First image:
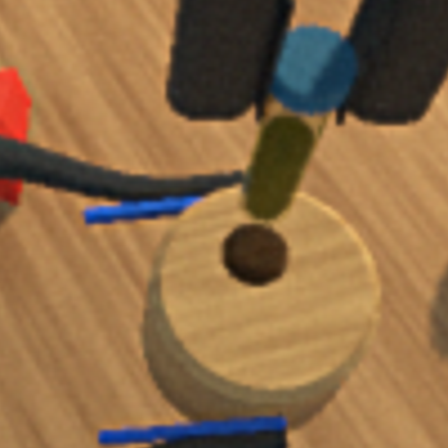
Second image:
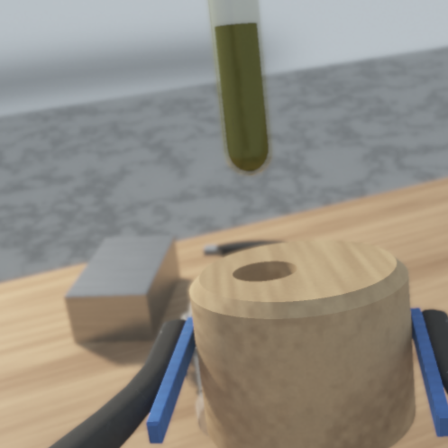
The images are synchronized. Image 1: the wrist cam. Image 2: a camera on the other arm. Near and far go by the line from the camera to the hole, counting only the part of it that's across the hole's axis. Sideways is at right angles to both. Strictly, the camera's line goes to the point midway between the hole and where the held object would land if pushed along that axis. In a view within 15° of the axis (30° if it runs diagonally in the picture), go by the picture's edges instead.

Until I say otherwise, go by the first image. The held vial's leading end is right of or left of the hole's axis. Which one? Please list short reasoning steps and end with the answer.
Leading end at (261, 209), hole at (255, 254)
Gap along the axis ≈ 20.8 mm
Pushed straight in, it lands at (247, 251)
Its miss has a component of 8.4 px left
Scale that way ≈ 5.05 px/mm
Offset = 8.4 / 5.05 = 1.7 mm
Answer: left
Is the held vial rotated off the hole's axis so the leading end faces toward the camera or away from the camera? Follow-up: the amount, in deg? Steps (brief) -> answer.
Leading end at (261, 209)
50 mm back along its center line: (311, 70)
If it were straight, that would be at (311, 69)
The difference has a component of 0.9 px toward the camera
At about 5.92 px/mm, that's 0.9 / 5.92 = 0.2 mm
Its rear end leans asin(0.2 / 50) = 0° that way
Answer: 0°
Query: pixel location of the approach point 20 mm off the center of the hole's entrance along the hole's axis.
(269, 214)
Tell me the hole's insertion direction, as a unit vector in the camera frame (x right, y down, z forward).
[-0.01, 0.41, 0.91]
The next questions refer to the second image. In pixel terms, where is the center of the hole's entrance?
(264, 270)
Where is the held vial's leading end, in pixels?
(250, 175)
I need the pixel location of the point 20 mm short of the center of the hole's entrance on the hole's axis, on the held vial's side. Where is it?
(255, 177)
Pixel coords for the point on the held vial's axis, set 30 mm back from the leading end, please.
(235, 21)
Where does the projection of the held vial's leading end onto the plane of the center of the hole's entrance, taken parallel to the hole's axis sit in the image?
(261, 273)
